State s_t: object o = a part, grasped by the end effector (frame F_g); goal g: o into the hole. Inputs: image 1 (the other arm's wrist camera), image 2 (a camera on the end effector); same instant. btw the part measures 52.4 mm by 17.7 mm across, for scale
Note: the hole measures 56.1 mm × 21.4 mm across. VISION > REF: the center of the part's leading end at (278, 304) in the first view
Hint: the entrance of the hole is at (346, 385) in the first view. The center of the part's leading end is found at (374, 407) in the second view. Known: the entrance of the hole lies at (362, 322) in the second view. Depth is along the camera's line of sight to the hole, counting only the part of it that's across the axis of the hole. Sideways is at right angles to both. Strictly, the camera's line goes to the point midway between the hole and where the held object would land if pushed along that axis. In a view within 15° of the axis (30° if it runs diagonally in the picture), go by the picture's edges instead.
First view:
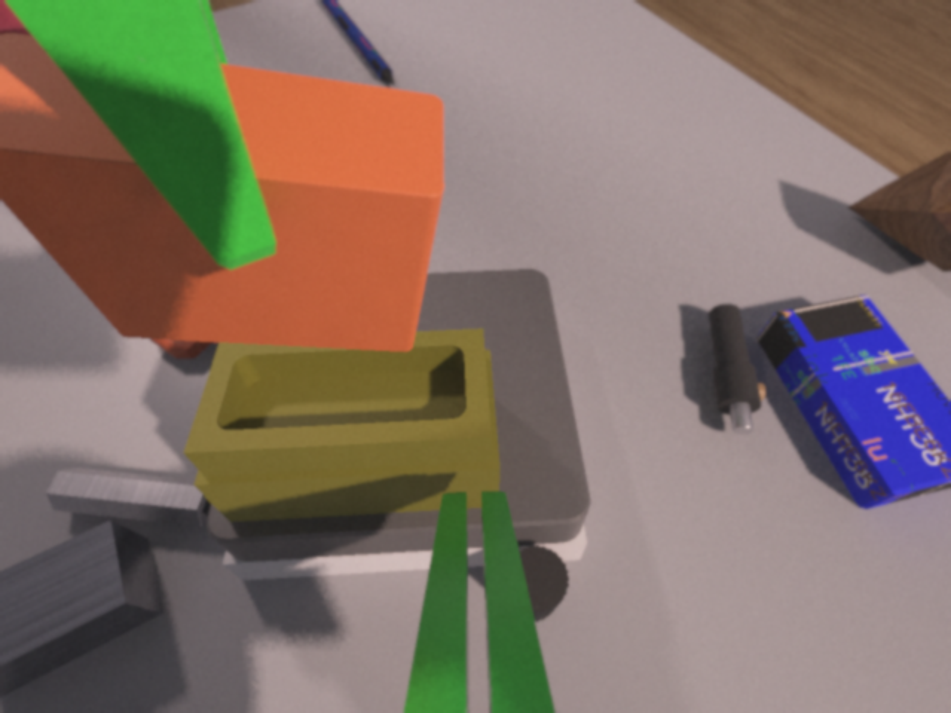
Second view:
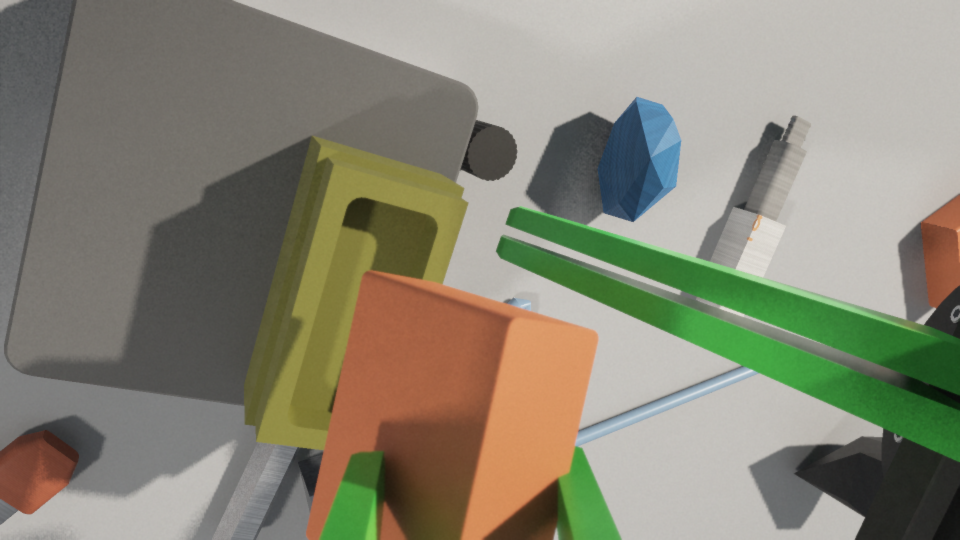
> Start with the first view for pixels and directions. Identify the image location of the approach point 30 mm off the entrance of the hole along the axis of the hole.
(314, 294)

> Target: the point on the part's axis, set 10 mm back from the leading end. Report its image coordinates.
(270, 276)

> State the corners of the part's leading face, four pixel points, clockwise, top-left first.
(139, 254), (414, 276), (413, 352), (117, 337)

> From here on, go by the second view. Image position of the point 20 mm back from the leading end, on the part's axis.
(427, 442)

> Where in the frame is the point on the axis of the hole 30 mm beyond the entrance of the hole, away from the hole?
(388, 377)

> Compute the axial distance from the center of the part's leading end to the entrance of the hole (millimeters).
27.8

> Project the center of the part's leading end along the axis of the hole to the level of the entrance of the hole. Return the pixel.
(353, 351)

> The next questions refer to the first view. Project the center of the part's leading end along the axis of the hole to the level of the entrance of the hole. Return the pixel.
(314, 386)

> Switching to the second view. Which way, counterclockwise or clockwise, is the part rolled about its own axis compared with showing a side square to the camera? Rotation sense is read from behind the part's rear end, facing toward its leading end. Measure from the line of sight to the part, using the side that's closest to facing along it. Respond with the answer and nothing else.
Counterclockwise

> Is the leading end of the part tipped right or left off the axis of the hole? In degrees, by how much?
17.8 deg left

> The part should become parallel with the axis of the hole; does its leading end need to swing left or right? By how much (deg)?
17.8 deg right

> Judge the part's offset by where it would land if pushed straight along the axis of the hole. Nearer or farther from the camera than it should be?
farther

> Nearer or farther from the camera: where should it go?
nearer

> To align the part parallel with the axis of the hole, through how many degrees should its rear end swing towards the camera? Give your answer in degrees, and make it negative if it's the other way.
-0.6

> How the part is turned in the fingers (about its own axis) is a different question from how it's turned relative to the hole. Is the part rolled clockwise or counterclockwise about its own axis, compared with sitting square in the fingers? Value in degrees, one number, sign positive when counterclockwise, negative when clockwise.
-16.6

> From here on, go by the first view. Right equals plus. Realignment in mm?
6.8 mm

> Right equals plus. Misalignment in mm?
-6.8 mm
